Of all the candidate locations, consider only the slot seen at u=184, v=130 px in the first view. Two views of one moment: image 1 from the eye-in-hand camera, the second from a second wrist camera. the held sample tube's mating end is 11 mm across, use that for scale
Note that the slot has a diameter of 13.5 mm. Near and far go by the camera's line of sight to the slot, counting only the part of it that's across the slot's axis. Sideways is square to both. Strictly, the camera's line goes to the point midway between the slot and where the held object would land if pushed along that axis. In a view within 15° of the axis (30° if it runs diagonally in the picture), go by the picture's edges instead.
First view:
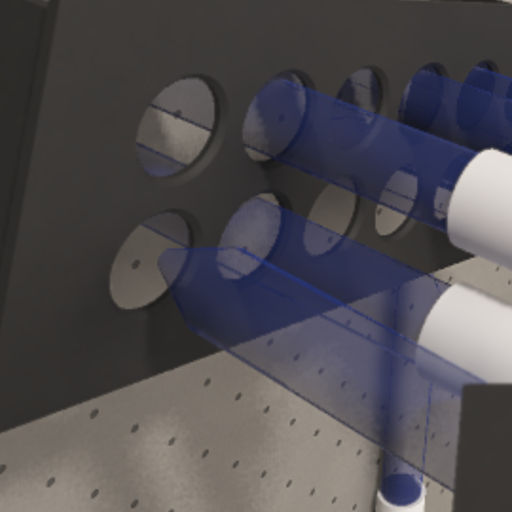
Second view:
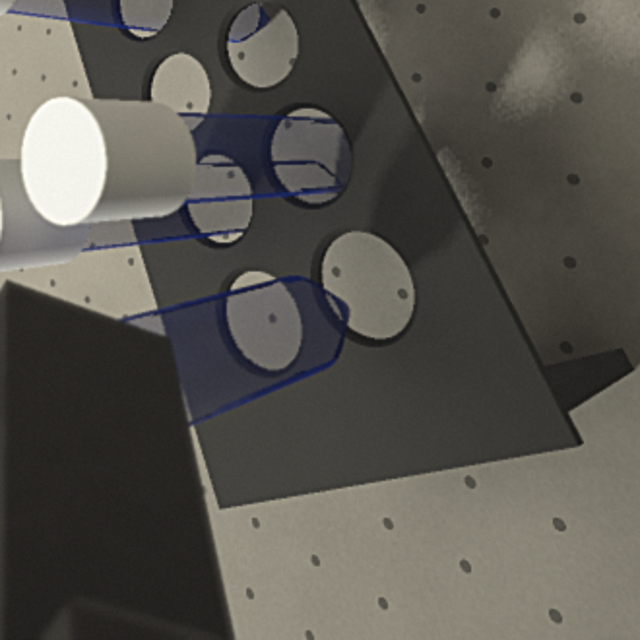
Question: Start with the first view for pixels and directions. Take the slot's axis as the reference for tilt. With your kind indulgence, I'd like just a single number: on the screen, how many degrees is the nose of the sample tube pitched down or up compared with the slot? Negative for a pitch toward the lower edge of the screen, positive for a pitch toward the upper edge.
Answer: +2°
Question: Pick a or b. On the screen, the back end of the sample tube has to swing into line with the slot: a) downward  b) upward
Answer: b
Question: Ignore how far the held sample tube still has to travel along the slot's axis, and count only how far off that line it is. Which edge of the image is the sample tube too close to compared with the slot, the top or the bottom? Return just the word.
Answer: bottom
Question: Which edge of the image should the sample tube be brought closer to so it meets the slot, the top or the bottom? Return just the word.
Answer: top
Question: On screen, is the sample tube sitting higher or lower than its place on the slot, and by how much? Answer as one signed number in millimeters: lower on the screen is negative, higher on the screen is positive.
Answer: -15.1 mm
